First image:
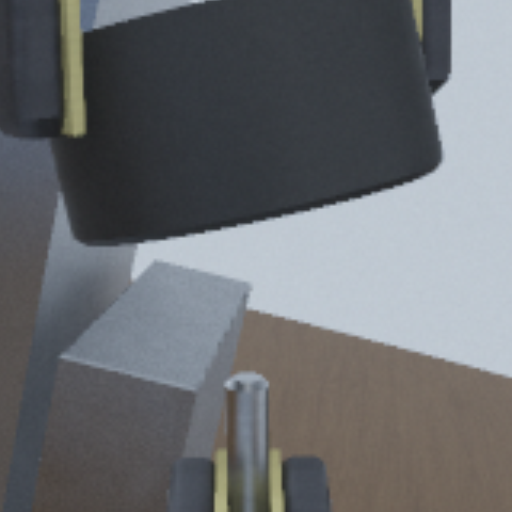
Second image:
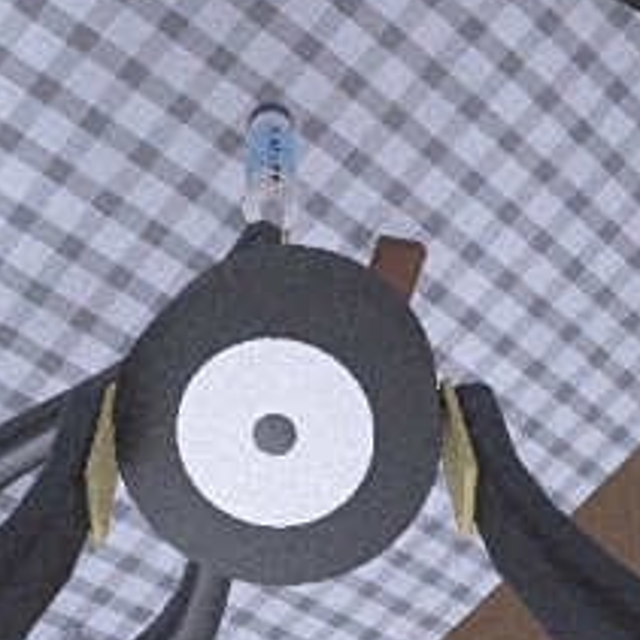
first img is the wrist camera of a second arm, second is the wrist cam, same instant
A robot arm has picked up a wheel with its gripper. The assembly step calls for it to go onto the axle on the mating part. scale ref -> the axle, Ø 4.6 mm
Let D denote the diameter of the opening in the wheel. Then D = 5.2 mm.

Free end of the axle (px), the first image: [247, 377]
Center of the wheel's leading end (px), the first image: [259, 200]
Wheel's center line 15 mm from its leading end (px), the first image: [226, 55]
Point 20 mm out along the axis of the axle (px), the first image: [243, 188]
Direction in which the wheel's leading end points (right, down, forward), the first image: [0.22, 0.92, 0.31]
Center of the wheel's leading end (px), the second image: [290, 388]
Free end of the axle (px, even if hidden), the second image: [274, 331]
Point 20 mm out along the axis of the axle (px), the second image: [275, 395]
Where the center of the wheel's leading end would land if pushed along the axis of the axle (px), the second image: [287, 329]
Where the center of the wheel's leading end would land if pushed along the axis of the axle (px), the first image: [261, 373]
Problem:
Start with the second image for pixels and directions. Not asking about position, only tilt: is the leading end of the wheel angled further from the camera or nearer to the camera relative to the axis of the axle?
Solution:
Further
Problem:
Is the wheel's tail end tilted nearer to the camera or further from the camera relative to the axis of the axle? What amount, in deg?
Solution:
Nearer, 11 degrees
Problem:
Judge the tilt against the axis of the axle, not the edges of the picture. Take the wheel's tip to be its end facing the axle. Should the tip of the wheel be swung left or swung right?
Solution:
It should be swung left.
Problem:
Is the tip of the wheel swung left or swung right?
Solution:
It's swung right.
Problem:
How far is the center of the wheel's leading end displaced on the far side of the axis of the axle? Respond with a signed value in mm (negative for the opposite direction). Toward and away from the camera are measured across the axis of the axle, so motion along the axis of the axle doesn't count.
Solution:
-0.2
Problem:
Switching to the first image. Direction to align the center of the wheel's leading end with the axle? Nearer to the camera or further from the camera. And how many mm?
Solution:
Nearer, 1.3 mm
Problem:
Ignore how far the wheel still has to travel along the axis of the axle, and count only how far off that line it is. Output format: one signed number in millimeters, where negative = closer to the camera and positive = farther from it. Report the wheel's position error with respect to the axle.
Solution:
1.3
